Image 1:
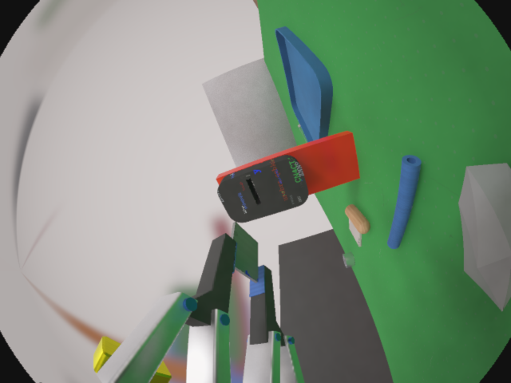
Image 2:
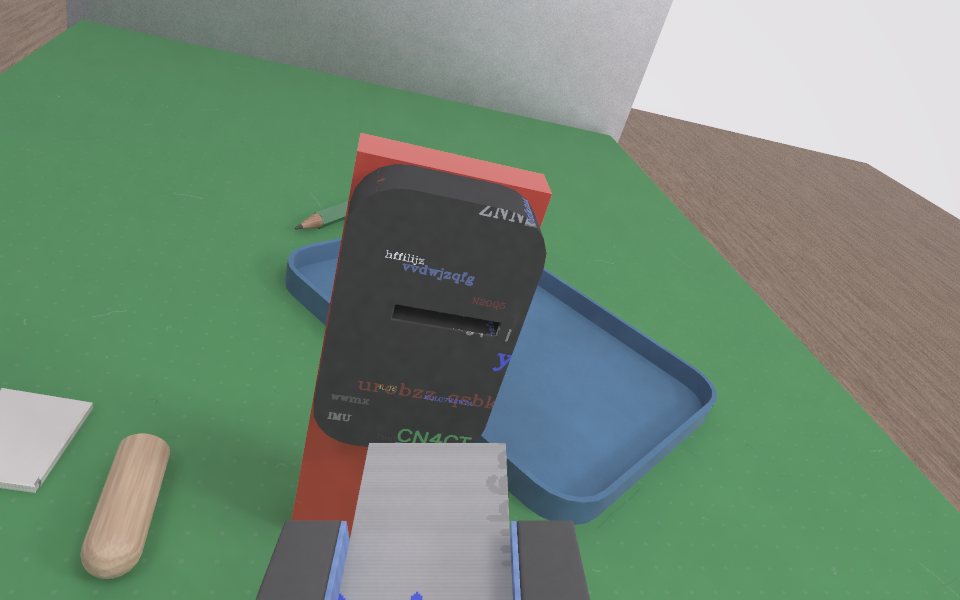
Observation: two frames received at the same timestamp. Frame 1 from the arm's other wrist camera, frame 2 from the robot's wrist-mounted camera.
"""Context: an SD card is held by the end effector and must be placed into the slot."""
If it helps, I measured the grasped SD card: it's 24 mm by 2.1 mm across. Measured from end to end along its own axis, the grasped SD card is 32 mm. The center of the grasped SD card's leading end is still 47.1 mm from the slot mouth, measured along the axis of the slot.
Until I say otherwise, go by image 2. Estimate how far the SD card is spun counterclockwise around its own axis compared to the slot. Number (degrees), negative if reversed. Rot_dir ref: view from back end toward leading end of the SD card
15
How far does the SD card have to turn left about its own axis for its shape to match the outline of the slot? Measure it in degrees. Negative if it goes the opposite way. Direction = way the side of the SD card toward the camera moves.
-15
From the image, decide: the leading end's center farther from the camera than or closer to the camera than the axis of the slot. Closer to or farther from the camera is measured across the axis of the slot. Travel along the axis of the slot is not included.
closer
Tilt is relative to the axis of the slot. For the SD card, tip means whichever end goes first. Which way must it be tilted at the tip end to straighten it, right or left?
left
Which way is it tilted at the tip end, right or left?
right
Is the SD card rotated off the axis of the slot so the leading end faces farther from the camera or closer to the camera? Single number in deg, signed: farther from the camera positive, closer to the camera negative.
1
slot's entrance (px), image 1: (253, 192)
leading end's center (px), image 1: (246, 233)
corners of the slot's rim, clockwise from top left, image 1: (246, 179), (250, 178), (261, 203), (257, 205)
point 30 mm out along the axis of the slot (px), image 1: (251, 211)
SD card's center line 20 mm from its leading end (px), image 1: (244, 256)
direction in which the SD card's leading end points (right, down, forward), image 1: [0.00, -0.53, 0.85]
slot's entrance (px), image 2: (446, 321)
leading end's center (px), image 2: (437, 446)
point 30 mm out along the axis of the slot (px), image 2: (453, 405)
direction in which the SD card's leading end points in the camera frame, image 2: [0.00, -0.53, 0.85]
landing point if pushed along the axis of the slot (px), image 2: (431, 301)
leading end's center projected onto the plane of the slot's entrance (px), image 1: (250, 198)
